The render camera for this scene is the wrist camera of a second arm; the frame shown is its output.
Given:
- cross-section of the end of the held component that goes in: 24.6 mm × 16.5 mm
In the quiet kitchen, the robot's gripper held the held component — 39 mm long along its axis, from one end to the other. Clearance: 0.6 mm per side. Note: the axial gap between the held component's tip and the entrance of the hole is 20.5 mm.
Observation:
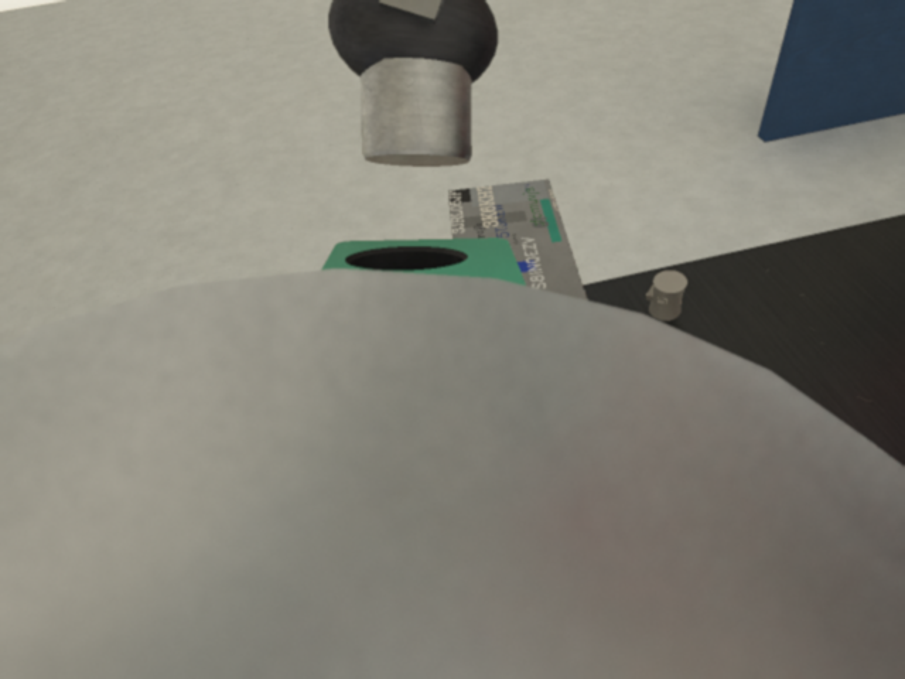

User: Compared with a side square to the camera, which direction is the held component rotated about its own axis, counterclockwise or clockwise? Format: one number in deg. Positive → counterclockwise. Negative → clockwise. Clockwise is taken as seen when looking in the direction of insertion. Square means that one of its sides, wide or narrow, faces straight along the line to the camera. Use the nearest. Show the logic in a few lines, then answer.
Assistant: Across its tip, its midline runs from [366, 158] to [467, 162]
Square to the camera, that would run from [365, 160] to [470, 160]
So it's rolled about 14° counterclockwise
So: +14
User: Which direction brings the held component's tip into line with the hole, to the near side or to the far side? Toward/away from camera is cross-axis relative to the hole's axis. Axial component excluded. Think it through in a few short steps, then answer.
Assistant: Tip at [418, 160], hole at [406, 257]
Gap along the axis ≈ 20.5 mm
Pushed straight in, it lands at [421, 250]
Its miss has a component of 6.2 px to the far side
Scale that way ≈ 1.21 px/mm
Offset = 6.2 / 1.21 = 5.1 mm
So: near side
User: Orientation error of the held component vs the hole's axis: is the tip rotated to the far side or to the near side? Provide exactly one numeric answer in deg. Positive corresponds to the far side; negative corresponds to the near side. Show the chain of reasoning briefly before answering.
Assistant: If it were straight, the held component would be seen about 82° from end-on
It's seen about 100° from end-on
Its rear end leans 100 - 82 = 18° to the far side, so its tip points to the near side
So: -18
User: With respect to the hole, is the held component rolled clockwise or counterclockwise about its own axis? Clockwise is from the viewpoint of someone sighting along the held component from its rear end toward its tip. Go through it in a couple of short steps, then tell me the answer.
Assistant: Across its tip, its midline runs from [366, 158] to [467, 162]
Matched to the hole, that would run from [365, 161] to [470, 160]
So it's rolled about 16° counterclockwise
So: counterclockwise
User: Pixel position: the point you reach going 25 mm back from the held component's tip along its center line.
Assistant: [416, 42]
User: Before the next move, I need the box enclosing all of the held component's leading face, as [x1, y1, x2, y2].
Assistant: [365, 153, 469, 166]
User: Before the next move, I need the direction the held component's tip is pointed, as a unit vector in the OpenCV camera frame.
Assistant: [0.01, 0.99, 0.11]
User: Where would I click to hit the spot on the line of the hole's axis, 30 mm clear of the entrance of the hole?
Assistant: [400, 117]
